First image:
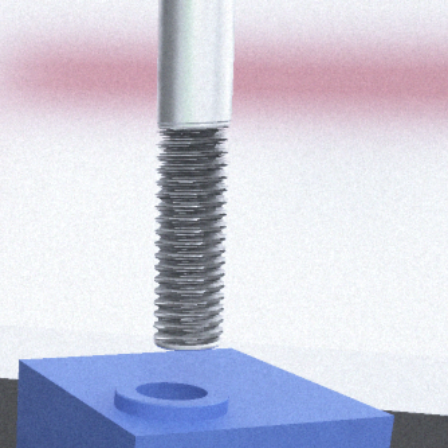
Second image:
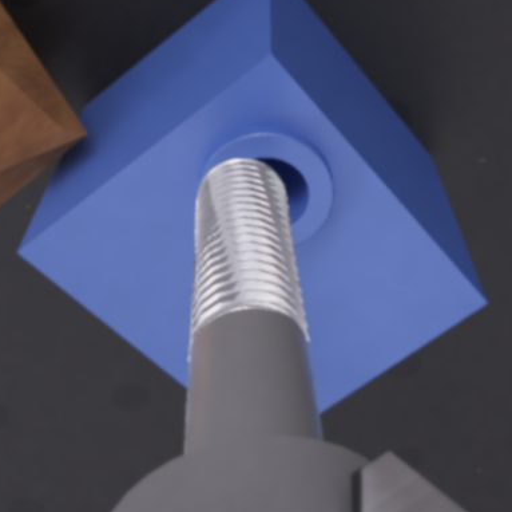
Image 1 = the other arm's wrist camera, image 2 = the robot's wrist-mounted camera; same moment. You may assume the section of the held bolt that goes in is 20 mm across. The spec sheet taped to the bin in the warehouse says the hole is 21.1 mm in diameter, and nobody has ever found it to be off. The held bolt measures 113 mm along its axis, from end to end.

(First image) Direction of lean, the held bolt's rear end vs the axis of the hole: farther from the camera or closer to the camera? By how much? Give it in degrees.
2° closer

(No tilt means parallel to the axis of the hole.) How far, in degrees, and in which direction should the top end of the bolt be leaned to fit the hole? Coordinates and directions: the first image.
3° to the right

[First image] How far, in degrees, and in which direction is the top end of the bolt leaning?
3° to the left

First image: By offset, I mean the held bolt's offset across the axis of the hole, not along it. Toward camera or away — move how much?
9.7 mm away from the camera.

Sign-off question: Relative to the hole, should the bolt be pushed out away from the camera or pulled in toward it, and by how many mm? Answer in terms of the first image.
Out away from the camera, 9.7 mm
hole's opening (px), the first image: (171, 391)
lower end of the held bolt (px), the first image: (187, 343)
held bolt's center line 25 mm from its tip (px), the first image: (190, 253)
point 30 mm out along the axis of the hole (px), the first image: (179, 288)
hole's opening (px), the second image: (266, 195)
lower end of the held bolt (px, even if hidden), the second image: (242, 196)
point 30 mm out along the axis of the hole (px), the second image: (267, 262)
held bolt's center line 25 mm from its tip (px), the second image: (244, 252)
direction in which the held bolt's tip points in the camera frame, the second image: [-0.18, -0.47, 0.87]
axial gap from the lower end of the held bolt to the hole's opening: 16.3 mm
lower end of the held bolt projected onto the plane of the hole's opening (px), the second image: (243, 163)
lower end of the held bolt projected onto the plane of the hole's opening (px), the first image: (183, 400)

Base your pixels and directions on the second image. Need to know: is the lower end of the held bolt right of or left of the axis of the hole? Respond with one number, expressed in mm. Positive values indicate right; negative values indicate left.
-5.7

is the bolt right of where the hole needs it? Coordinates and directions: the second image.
no
